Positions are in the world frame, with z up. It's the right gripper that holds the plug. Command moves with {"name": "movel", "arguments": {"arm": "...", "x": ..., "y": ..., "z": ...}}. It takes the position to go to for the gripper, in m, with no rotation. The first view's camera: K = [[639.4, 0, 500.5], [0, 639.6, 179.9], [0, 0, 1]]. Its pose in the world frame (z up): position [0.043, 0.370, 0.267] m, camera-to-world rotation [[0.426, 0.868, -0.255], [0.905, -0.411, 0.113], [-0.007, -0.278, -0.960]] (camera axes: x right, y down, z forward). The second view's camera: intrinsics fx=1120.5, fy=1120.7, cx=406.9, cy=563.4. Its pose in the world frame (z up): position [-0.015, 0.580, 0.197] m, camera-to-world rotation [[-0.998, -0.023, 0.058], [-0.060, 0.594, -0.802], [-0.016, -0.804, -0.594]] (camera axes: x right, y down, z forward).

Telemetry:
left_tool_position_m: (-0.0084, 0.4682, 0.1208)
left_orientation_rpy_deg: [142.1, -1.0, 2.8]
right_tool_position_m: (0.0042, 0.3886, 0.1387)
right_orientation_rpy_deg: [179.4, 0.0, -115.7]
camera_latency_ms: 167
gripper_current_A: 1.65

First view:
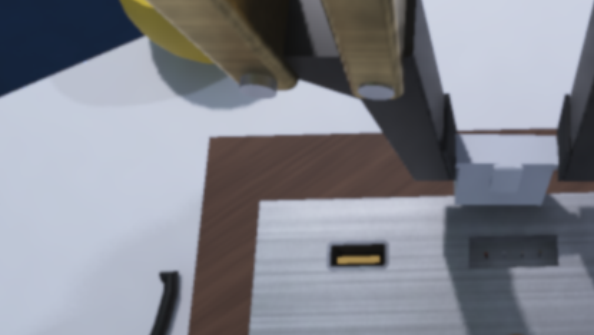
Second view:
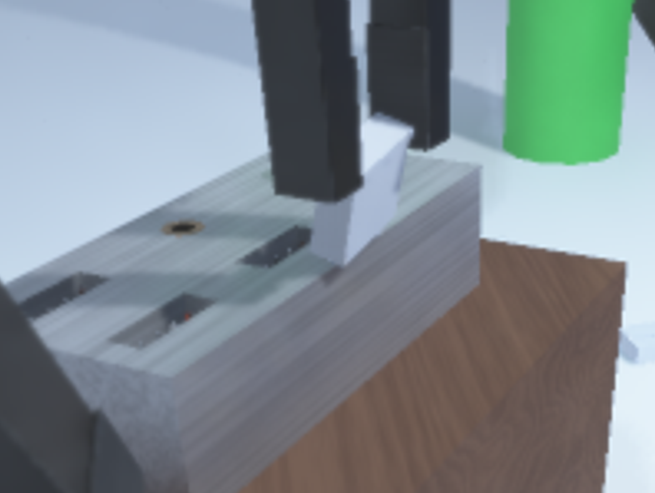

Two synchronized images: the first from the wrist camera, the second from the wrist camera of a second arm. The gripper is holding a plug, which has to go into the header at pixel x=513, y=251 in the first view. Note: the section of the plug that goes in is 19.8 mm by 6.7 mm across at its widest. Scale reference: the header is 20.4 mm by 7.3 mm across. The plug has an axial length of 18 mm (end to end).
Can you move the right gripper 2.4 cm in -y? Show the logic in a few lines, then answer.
Now at (0.0042, 0.3886, 0.1387)
Move by (0.0000, -0.0240, 0.0000)
x: 0.0042 + 0.0000 = 0.0042
y: 0.3886 - 0.0240 = 0.3646
z: 0.1387 + 0.0000 = 0.1387
Answer: {"name": "movel", "arguments": {"arm": "right", "x": 0.0042, "y": 0.3646, "z": 0.1387}}

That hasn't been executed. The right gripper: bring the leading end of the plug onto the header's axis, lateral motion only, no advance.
{"name": "movel", "arguments": {"arm": "right", "x": 0.0175, "y": 0.3863, "z": 0.1387}}
